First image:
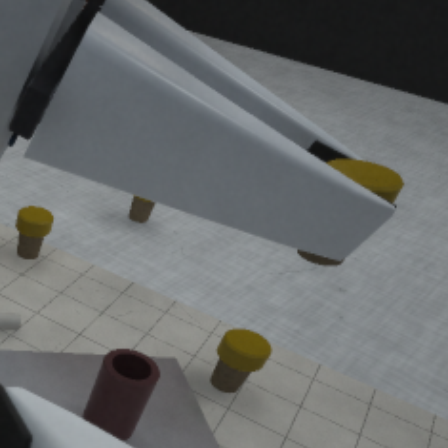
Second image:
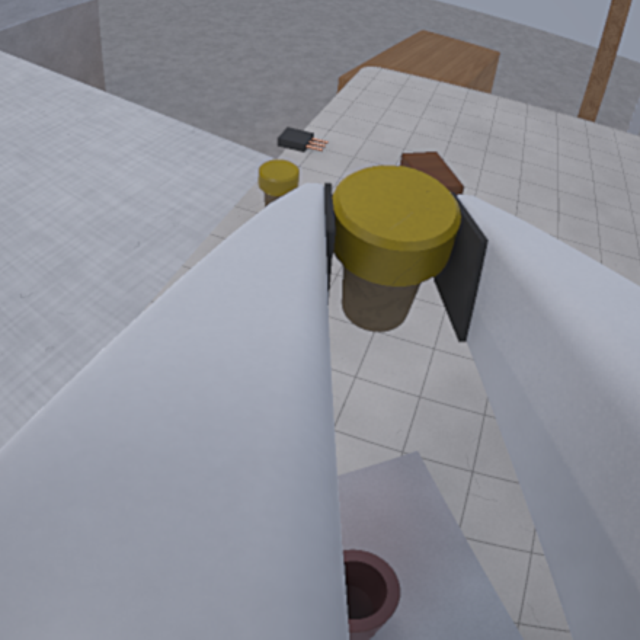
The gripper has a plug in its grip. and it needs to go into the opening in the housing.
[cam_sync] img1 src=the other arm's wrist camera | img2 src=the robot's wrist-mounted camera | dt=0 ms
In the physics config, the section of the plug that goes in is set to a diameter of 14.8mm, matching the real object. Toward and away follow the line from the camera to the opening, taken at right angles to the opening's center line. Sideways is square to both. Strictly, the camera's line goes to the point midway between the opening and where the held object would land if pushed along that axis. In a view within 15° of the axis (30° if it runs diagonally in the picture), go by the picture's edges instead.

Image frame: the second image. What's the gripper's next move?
Tilt the plug's top 4 deg further from the camera, pivoting on its lower end. Move the plug 11.6 mm to the right and 37.1 mm nearer to the camera. Then slide it straight in.
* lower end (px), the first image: [319, 254]
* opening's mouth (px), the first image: [131, 366]
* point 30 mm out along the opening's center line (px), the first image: [158, 303]
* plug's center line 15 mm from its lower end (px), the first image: [343, 209]
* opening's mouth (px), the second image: [354, 589]
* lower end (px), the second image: [375, 305]
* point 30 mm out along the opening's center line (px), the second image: [371, 554]
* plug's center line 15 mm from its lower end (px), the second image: [387, 249]
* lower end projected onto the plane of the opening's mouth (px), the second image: [345, 453]
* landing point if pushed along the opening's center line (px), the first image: [235, 392]
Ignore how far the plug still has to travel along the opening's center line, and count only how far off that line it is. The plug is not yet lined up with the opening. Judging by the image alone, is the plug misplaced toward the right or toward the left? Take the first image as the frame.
Toward the right
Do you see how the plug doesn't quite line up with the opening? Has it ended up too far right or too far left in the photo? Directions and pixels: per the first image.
It's ended up too far right.
